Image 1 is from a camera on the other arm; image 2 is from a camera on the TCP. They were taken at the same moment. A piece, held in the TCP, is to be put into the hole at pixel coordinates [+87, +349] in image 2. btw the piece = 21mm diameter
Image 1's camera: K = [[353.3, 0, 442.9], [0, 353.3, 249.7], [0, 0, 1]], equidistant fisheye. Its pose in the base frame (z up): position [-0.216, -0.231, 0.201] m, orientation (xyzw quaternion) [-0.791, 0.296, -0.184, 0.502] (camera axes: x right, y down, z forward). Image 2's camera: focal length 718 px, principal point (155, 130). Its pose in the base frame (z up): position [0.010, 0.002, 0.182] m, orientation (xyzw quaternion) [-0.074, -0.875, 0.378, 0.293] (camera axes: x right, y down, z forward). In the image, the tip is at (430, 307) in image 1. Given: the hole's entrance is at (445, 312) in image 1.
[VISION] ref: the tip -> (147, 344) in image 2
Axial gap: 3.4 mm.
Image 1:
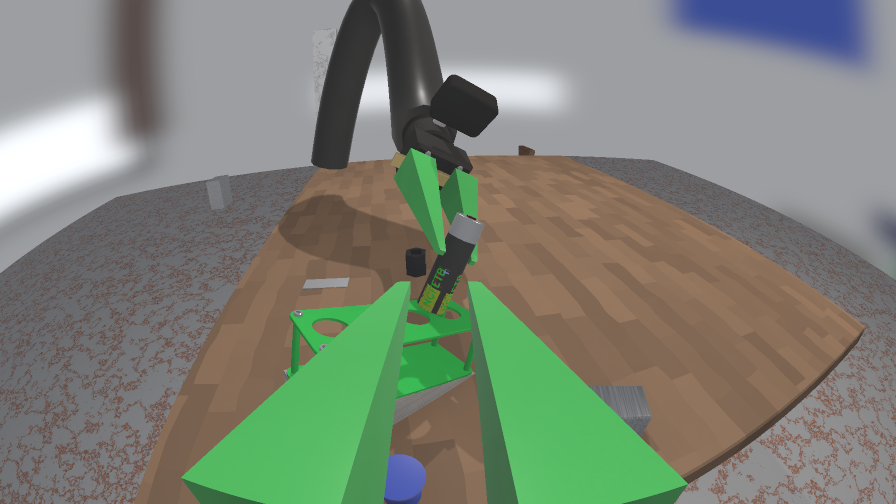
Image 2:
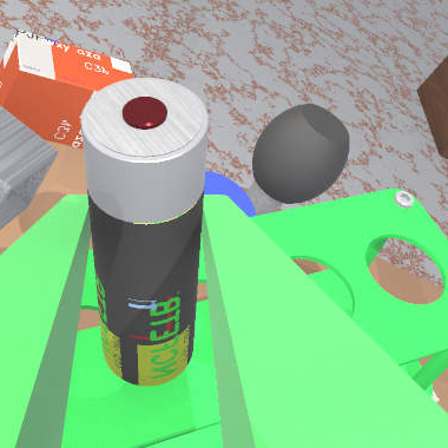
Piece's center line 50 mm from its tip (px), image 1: (459, 244)
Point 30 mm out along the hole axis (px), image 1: (455, 274)
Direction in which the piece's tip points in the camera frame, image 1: [-0.40, 0.90, 0.18]
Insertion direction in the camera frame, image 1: [-0.23, 0.95, 0.22]
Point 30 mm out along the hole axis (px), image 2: (104, 277)
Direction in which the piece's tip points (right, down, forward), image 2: [0.00, 0.74, 0.68]
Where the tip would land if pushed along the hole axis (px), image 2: (145, 351)
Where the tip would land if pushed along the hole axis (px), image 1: (429, 311)

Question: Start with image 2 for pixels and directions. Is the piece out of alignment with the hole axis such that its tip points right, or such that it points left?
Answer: Right

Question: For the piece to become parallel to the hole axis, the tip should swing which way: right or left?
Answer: Left

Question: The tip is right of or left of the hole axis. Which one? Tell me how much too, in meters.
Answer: Right, 0.0130 m

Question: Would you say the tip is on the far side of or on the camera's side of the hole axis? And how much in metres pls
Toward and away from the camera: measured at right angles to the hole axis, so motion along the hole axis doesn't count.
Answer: Far side, 0.0039 m

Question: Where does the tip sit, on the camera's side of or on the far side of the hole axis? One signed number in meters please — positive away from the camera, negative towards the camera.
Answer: 0.0039

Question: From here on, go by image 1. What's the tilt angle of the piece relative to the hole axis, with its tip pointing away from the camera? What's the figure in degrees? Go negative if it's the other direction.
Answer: -2.6

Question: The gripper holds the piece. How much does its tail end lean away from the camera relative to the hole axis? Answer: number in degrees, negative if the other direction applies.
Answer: 2.6
